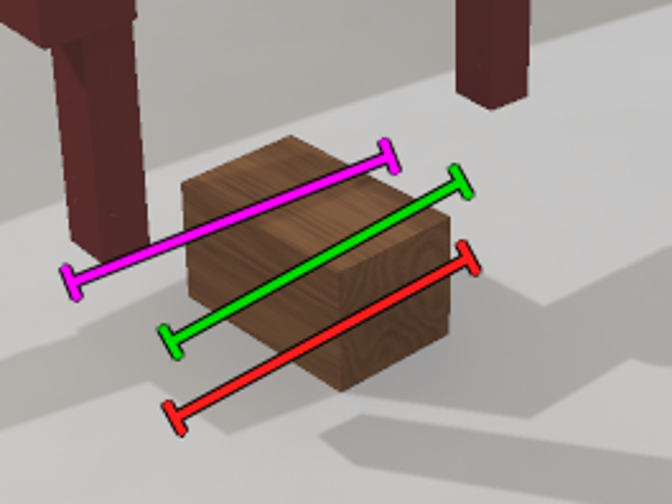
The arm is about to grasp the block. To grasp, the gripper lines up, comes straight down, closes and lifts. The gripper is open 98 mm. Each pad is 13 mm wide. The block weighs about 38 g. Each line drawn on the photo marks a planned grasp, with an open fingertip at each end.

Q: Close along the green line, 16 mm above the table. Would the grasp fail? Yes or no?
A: No
